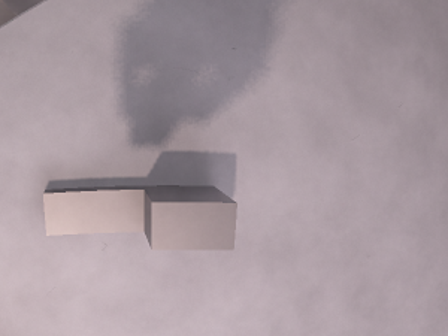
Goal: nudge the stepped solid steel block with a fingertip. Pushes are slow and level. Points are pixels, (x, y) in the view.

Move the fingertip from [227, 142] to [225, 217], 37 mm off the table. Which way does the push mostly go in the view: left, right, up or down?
down

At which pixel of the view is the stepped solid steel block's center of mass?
[161, 213]

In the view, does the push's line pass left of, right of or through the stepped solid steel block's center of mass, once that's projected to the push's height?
Right of it

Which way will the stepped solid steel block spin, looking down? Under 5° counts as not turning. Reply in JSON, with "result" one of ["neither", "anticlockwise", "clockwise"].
{"result": "clockwise"}
